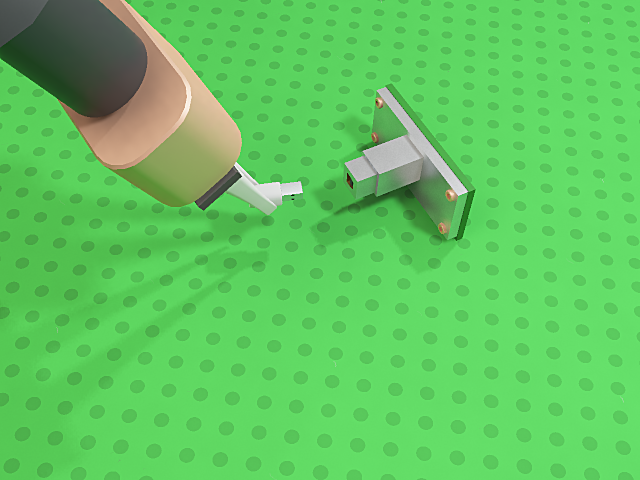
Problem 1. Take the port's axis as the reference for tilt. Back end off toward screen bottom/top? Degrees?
Toward screen top, 13°
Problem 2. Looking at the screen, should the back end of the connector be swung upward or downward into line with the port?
downward
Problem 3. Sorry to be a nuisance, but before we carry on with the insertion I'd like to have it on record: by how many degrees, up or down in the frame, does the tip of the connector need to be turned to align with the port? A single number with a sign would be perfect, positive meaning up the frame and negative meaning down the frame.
+13°
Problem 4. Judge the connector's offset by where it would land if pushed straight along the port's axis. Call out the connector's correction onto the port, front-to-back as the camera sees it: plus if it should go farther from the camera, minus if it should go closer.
+6.7 mm
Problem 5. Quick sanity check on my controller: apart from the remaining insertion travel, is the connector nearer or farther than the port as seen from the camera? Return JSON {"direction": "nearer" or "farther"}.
{"direction": "nearer"}
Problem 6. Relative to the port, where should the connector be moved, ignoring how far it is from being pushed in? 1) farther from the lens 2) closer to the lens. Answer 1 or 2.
1
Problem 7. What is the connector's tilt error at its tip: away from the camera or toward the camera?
The tip is off by 11° toward the camera.
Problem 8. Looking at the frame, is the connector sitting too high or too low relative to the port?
Too high
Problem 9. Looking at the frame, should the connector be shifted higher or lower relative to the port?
Lower
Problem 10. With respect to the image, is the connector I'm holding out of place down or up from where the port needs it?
up
